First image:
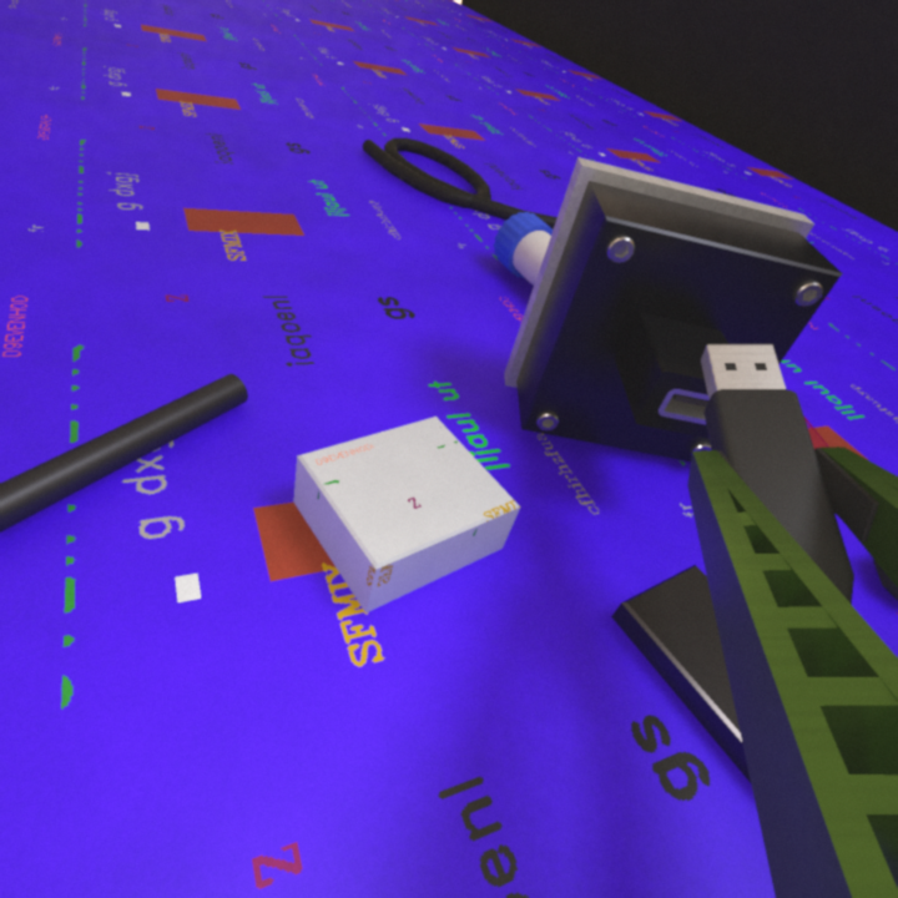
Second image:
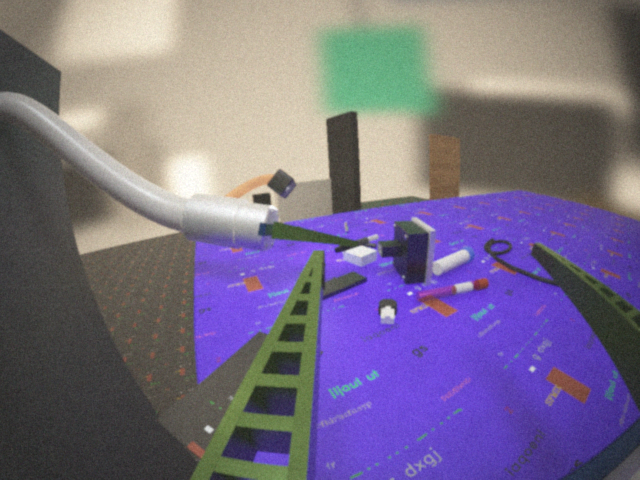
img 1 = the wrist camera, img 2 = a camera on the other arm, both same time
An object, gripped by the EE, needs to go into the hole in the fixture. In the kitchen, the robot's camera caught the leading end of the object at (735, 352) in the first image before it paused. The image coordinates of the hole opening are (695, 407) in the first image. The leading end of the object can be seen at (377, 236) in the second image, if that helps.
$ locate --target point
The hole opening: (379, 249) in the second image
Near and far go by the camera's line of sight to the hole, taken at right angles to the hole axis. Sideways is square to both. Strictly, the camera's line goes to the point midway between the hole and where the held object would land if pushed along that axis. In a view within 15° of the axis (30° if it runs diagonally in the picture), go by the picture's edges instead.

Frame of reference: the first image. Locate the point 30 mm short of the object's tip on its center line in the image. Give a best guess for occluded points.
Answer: (770, 488)
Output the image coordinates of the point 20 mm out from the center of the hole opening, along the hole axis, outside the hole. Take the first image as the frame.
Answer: (726, 473)
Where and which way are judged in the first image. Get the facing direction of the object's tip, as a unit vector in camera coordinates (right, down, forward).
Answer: [0.07, -0.83, 0.55]
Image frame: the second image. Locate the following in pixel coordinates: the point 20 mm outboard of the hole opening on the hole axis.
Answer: (362, 250)
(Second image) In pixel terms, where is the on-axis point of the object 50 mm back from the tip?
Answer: (336, 250)
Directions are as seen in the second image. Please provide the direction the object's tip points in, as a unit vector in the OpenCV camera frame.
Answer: [0.95, -0.31, -0.09]
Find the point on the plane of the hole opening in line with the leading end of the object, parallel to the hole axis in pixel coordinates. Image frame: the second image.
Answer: (379, 236)
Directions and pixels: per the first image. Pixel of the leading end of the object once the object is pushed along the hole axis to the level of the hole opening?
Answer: (731, 345)
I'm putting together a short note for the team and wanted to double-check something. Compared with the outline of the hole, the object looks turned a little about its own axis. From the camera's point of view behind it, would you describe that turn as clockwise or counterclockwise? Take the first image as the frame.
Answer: Counterclockwise
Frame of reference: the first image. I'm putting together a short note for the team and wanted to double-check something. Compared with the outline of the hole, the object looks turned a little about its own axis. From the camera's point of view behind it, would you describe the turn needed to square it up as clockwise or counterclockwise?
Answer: Clockwise
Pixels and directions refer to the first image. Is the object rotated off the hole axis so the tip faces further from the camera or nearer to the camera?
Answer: nearer
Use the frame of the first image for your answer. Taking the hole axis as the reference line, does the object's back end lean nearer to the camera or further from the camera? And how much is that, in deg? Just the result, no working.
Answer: further, 11°
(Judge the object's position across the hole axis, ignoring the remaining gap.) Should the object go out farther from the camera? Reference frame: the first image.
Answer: Yes
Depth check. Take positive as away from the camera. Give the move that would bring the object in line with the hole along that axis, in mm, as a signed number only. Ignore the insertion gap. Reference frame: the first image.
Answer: +10.6
